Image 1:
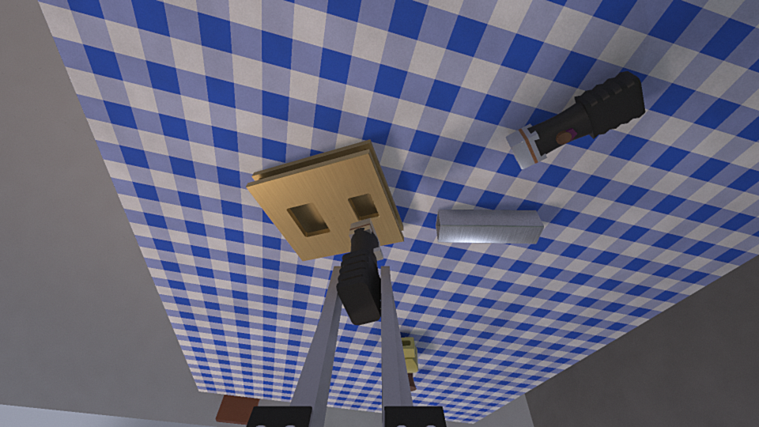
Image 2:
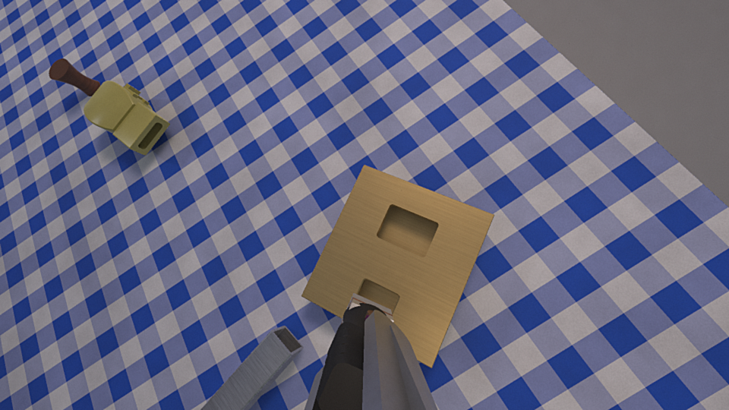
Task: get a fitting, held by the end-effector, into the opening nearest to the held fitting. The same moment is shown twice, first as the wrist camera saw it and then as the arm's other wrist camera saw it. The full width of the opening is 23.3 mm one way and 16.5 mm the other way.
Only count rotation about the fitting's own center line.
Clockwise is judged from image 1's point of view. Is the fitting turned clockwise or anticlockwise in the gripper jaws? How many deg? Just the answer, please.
18 degrees anticlockwise
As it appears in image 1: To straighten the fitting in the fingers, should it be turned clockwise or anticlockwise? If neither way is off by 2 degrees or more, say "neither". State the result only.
clockwise
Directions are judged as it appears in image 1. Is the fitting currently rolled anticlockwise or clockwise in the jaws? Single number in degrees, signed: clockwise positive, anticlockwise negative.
-18
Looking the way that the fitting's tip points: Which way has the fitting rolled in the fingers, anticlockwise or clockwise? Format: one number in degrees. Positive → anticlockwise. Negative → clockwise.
18
